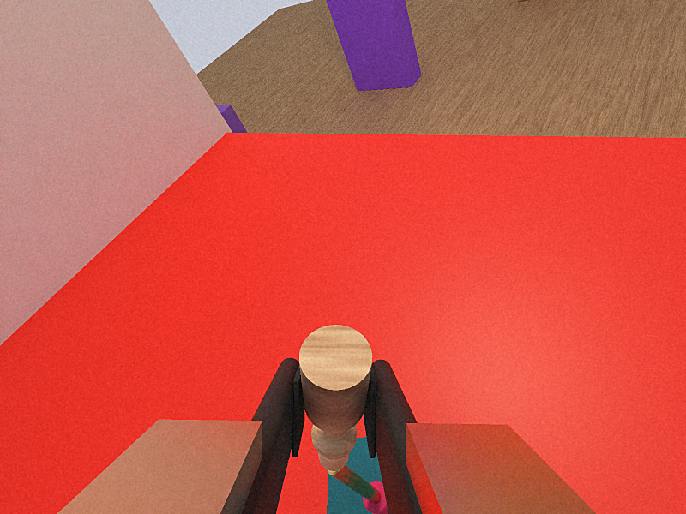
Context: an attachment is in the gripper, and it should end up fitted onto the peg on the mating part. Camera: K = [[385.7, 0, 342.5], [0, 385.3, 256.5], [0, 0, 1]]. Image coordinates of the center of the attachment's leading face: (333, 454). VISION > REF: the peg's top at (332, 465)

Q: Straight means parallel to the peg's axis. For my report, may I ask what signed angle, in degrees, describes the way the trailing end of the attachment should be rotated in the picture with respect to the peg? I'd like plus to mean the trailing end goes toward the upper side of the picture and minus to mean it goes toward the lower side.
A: -2°

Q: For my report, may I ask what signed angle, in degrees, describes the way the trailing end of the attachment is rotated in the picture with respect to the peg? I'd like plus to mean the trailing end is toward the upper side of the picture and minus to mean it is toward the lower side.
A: +2°

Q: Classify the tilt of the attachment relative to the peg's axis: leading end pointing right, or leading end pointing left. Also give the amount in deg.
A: 22° left

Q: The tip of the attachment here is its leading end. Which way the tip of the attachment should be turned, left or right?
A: It should be turned to the right.

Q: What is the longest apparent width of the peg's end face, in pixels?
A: 15

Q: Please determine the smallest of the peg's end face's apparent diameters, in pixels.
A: 12

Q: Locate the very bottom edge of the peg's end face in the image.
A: (332, 472)

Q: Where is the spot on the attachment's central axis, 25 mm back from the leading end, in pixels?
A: (334, 430)

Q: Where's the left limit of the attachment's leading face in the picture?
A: (318, 454)

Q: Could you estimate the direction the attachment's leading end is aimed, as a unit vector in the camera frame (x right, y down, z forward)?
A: [-0.02, 0.70, 0.71]

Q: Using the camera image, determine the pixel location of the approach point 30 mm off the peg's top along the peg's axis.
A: (302, 443)

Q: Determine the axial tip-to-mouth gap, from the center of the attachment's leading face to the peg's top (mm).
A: 14.0

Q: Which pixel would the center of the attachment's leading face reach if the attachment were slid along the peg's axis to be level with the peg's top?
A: (345, 464)

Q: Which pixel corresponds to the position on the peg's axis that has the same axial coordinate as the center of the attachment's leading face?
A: (319, 455)

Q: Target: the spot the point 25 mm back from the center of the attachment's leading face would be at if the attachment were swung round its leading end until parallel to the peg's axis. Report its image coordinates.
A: (307, 434)
